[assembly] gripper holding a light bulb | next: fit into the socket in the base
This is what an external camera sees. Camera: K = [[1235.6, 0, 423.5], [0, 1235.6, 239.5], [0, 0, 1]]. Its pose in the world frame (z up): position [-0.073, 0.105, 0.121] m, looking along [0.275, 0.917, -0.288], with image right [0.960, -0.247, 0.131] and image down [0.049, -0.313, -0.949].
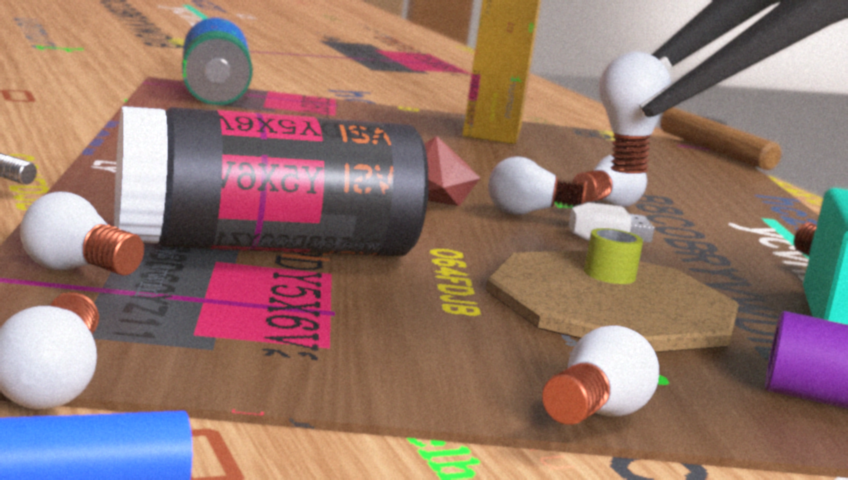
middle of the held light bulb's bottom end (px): (629, 170)
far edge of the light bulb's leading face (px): (629, 167)
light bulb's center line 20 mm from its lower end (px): (633, 106)
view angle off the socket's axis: 75°
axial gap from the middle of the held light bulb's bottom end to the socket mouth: 21.3 mm
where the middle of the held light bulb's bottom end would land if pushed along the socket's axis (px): (616, 235)
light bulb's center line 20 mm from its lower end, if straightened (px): (640, 107)
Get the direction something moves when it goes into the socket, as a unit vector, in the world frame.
[0.00, 0.00, -1.00]
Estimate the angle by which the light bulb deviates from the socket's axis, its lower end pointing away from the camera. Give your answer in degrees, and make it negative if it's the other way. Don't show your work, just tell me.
-1
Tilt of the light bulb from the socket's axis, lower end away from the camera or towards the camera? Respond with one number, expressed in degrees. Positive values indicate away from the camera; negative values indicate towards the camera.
-1
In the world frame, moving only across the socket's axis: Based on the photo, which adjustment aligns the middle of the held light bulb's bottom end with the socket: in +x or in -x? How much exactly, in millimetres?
0.1 mm -x
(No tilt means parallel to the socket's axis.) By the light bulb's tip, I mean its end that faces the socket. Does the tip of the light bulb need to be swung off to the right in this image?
No.
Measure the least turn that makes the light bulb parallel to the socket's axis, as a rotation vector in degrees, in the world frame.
[4, 5, 0]
